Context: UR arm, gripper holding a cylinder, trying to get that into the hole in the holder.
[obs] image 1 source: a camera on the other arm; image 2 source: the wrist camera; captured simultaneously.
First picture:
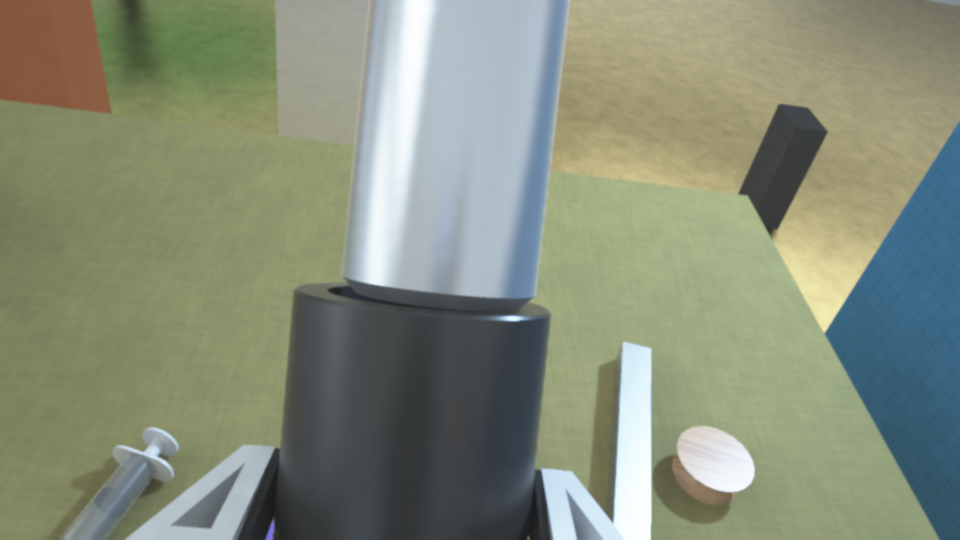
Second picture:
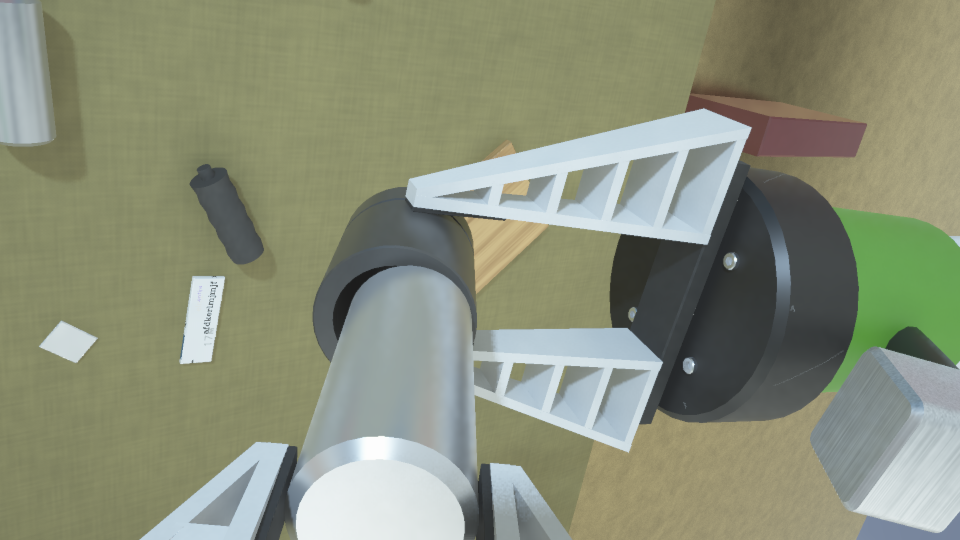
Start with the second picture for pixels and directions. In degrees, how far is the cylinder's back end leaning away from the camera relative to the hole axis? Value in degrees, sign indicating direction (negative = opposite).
-1

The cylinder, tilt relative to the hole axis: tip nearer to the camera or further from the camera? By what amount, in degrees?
1 degree further

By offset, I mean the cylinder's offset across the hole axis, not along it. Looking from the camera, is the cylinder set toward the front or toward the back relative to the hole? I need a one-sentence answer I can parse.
It is set toward the front.

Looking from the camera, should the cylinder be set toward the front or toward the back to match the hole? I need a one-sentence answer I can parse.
It should be set toward the back.

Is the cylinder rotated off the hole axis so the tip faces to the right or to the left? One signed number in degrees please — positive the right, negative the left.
0

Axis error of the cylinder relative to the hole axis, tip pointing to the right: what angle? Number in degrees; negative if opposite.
0

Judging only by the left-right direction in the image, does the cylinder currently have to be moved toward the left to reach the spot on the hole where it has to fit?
Yes

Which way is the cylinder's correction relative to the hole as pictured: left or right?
Left
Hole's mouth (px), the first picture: (424, 297)
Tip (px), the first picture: (437, 298)
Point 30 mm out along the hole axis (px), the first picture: (444, 83)
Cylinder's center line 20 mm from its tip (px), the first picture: (453, 152)
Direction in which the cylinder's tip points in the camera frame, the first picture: [-0.11, 0.99, 0.05]
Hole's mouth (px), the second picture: (395, 322)
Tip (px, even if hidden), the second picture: (410, 318)
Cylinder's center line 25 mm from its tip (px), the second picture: (402, 378)
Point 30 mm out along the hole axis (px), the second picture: (380, 399)
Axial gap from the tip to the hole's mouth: 0.000 m
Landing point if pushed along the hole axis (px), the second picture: (411, 318)
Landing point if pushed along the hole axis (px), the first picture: (437, 301)
